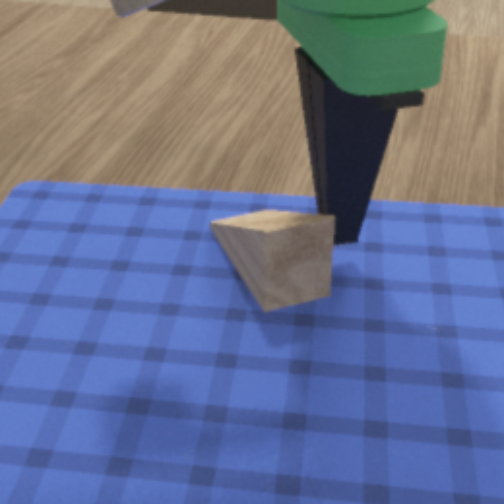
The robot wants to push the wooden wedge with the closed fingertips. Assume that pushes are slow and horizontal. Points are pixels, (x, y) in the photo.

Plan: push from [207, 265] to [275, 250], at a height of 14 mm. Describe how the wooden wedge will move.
It slides along with almost no turn.

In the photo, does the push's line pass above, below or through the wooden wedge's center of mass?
Through it

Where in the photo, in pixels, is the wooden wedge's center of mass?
[274, 246]

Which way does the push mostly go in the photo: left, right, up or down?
right
